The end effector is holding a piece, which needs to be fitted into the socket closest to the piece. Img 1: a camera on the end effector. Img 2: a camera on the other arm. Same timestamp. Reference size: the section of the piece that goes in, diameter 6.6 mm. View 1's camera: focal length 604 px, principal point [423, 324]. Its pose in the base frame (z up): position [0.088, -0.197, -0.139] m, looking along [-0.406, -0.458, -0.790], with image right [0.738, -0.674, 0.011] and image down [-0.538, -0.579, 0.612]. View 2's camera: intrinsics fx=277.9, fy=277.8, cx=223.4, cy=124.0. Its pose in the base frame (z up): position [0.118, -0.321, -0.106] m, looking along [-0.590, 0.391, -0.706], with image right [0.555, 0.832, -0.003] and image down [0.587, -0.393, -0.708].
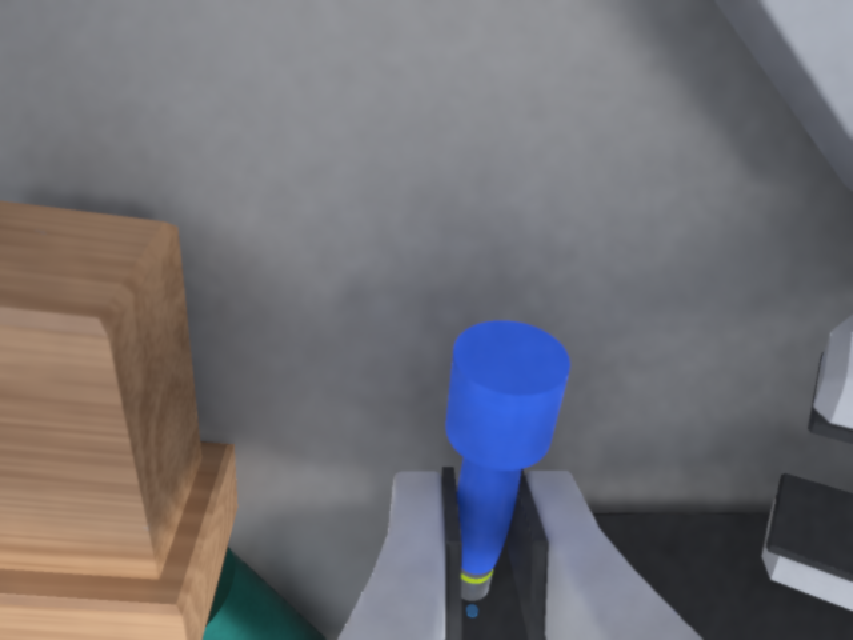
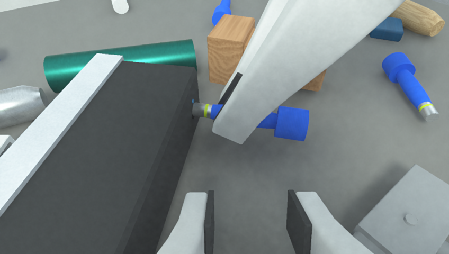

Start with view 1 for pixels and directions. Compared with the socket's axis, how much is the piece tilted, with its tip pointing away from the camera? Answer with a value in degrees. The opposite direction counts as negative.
-1
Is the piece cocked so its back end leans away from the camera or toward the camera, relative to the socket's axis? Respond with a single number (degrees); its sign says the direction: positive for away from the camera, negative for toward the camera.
1
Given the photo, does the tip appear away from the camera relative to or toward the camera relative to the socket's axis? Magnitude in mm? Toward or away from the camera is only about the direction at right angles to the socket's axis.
toward, 1.7 mm
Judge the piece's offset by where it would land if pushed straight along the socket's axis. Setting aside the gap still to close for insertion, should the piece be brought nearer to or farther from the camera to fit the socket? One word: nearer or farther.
farther
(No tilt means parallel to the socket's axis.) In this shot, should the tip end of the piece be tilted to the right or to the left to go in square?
It should be tilted to the right.
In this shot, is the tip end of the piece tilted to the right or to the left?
It's tilted to the left.
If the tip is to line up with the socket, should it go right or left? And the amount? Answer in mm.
left, 0.4 mm
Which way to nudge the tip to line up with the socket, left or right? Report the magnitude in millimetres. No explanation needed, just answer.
left, 0.4 mm
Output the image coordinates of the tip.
[470, 583]
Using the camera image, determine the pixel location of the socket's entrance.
[469, 575]
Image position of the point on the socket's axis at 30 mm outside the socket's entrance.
[481, 467]
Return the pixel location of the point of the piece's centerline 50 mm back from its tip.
[508, 371]
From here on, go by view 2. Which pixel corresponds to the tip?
[194, 108]
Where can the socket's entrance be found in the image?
[193, 111]
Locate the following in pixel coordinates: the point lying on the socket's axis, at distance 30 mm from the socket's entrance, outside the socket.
[255, 118]
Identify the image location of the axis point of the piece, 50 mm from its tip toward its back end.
[299, 124]
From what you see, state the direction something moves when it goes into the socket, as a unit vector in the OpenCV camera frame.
[-0.99, -0.11, 0.12]
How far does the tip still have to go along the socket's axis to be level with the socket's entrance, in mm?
0.3 mm
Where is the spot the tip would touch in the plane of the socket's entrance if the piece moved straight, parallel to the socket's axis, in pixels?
[193, 108]
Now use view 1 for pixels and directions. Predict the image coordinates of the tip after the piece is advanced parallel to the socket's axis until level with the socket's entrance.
[470, 584]
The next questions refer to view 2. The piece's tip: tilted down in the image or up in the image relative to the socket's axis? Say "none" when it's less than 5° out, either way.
none
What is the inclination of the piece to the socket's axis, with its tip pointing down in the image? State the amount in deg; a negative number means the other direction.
-2
